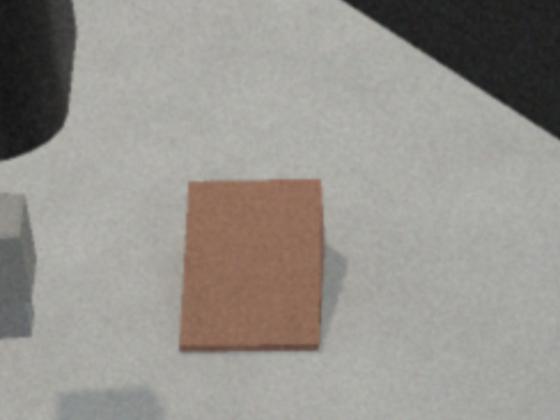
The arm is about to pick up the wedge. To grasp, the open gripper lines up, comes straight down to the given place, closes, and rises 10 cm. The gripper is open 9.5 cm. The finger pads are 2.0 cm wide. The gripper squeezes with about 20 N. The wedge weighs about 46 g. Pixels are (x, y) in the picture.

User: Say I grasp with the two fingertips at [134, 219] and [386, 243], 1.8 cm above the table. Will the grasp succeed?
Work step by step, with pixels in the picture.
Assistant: Way in: clear.
The fingers overlap it by 1.2 cm from their tips.
Width at the pads: 5.2 cm
Once gripped, the pads press on it about 15° from head-on.
Weight: about 46 g
Center of mass: [254, 258], 0.8 cm horizontally from the middle of where it's gripped
The pads can hold that.
Answer: Yes.
